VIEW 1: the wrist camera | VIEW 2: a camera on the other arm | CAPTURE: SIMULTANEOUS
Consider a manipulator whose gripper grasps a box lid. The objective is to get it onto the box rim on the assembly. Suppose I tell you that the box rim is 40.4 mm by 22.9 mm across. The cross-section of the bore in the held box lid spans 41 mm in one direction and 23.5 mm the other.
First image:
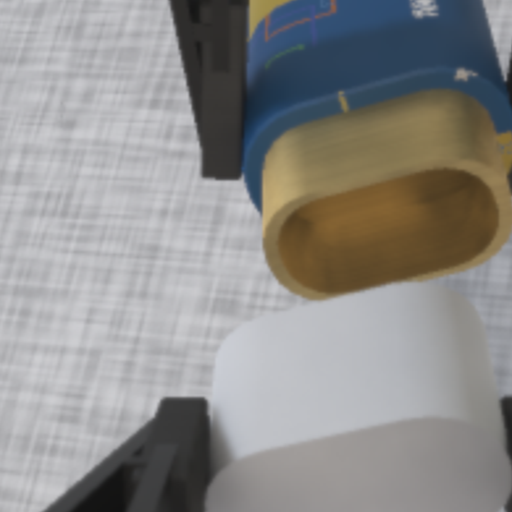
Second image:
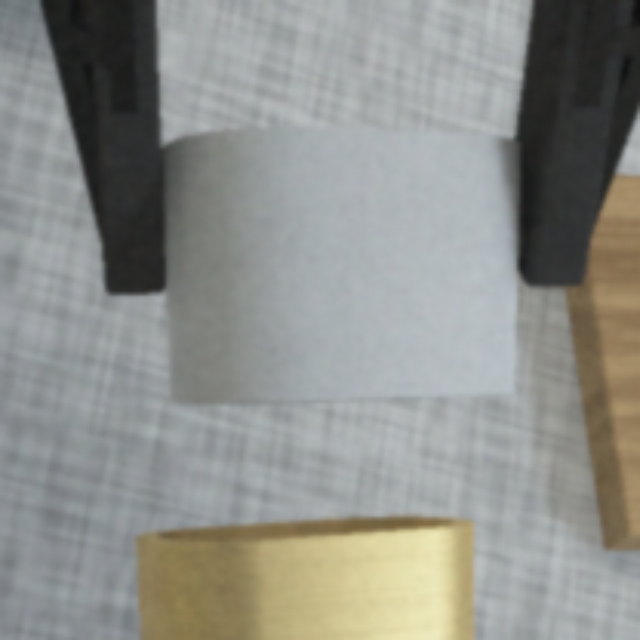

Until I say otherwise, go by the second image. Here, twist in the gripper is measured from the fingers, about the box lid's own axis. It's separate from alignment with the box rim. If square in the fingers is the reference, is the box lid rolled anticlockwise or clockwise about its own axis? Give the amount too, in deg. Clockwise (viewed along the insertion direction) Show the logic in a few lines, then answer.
Across its leading end, its midline runs from (177, 404) to (495, 393)
Square in the fingers, that would run from (169, 402) to (515, 394)
So it's rolled about 17° anticlockwise
Final answer: Anticlockwise, 17 degrees
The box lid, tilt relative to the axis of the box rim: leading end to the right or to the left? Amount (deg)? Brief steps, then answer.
Leading end at (343, 398)
20 mm back along its center line: (342, 229)
If it were straight, that would be at (340, 230)
The difference has a component of 2.5 px to the right
At about 8.24 px/mm, that's 2.5 / 8.24 = 0.3 mm
Its back end leans asin(0.3 / 20) = 1° that way, so its leading end points to the left
Final answer: Left, 1 degree
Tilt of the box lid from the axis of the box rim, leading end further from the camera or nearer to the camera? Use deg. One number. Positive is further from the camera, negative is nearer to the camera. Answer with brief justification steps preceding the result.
If it were straight, the box lid would be seen about 91° from end-on
It's seen about 88° from end-on
Its back end leans 91 - 88 = 3° nearer to the camera, so its leading end points further from the camera
Final answer: 3
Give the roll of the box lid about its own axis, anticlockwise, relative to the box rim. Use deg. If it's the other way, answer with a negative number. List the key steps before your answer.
Across its leading end, its midline runs from (177, 404) to (495, 393)
Matched to the box rim, that would run from (177, 404) to (495, 393)
So it's rolled about 0°
Final answer: 0
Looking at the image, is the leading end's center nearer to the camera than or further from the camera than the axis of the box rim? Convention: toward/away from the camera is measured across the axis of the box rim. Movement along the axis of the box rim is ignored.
Further
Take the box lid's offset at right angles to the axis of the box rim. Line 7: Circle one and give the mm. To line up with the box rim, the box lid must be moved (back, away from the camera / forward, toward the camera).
Forward, toward the camera, 14.1 mm
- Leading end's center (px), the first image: (349, 359)
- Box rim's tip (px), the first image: (387, 234)
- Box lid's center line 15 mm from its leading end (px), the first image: (353, 425)
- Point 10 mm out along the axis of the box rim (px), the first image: (392, 274)
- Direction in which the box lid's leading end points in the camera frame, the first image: [-0.01, -0.69, 0.72]
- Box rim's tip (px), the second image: (306, 528)
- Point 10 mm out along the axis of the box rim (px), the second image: (304, 441)
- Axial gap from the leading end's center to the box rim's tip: 14.9 mm
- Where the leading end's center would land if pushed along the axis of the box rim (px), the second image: (345, 518)
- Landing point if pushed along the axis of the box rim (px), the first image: (345, 298)
